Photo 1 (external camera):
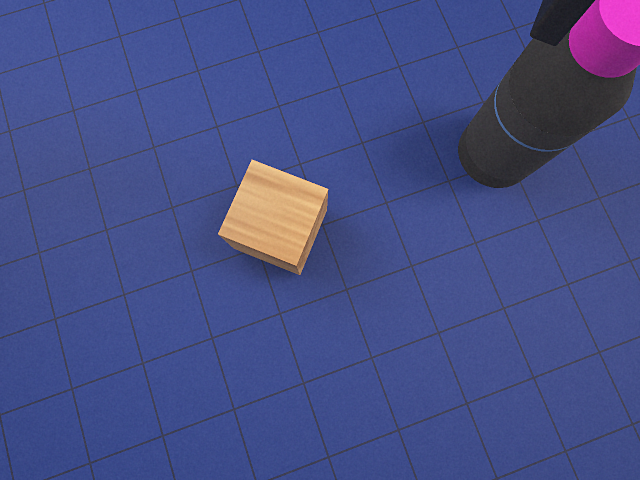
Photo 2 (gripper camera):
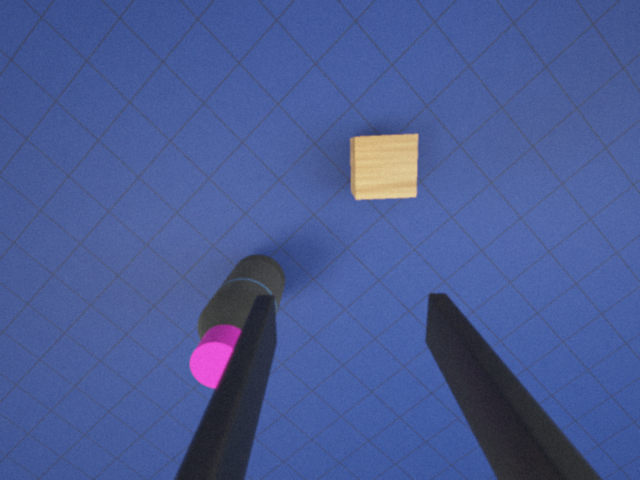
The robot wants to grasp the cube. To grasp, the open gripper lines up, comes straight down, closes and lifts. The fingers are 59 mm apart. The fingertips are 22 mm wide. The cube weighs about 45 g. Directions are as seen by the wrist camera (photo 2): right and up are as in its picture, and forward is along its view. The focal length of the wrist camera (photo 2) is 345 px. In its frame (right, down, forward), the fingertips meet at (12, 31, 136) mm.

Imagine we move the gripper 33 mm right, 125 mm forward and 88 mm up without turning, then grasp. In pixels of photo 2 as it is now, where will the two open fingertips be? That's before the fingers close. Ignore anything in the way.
(340, 165) and (418, 163)

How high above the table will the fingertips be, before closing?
16 mm

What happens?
It's held firmly, and lifts cleanly.
